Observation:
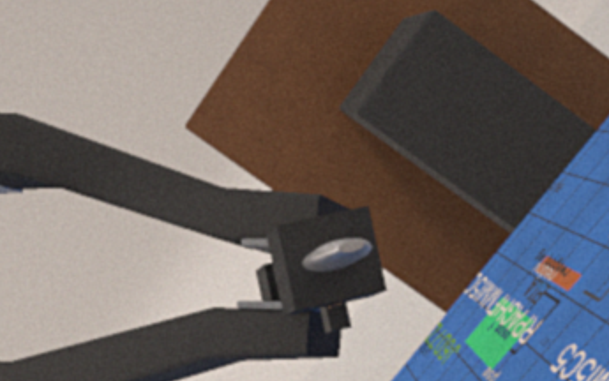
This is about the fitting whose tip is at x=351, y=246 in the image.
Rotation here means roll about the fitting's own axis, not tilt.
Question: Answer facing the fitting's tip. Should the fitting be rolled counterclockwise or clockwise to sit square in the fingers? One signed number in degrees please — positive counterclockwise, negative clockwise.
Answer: -16
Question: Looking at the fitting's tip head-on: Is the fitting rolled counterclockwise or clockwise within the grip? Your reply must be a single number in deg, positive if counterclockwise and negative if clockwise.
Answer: 16
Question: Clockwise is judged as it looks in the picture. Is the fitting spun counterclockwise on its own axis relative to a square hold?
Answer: yes
